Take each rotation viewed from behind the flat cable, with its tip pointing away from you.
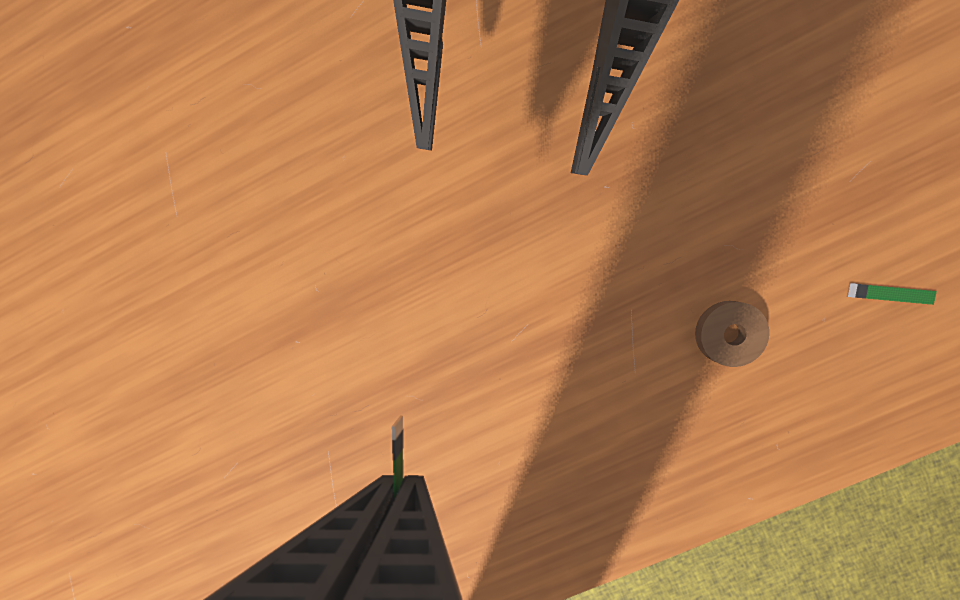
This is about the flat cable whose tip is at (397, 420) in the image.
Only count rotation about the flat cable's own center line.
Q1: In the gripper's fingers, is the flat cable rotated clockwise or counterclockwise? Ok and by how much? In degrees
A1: counterclockwise, 5.6 degrees
